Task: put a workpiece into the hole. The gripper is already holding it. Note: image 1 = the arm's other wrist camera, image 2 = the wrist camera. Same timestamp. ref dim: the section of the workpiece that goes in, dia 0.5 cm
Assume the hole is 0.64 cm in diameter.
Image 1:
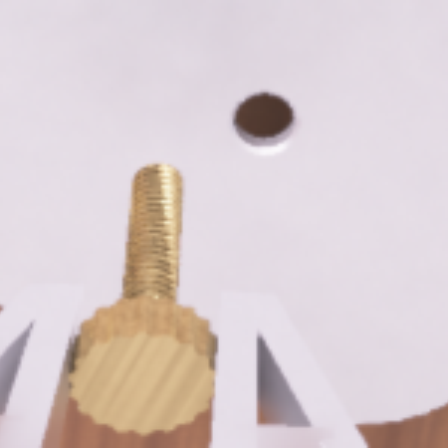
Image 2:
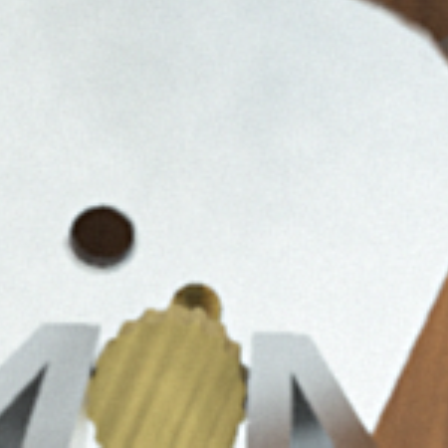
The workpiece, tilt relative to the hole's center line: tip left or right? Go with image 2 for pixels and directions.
right
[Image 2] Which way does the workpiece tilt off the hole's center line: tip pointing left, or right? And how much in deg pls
right, 4°
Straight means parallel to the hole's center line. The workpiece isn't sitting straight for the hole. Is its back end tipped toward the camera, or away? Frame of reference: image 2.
Toward
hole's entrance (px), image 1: x=264, y=123
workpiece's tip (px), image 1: x=158, y=180
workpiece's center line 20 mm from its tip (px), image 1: x=145, y=361
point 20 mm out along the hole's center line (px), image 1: x=263, y=242
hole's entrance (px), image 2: x=100, y=239
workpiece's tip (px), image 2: x=195, y=309
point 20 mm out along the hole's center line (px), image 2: x=66, y=350
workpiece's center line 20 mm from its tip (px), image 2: x=169, y=390
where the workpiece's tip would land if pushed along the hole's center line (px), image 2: x=205, y=247
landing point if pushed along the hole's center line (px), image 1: x=166, y=116
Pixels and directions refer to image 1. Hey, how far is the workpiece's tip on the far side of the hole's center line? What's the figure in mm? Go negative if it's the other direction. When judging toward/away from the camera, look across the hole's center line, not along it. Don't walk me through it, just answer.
0
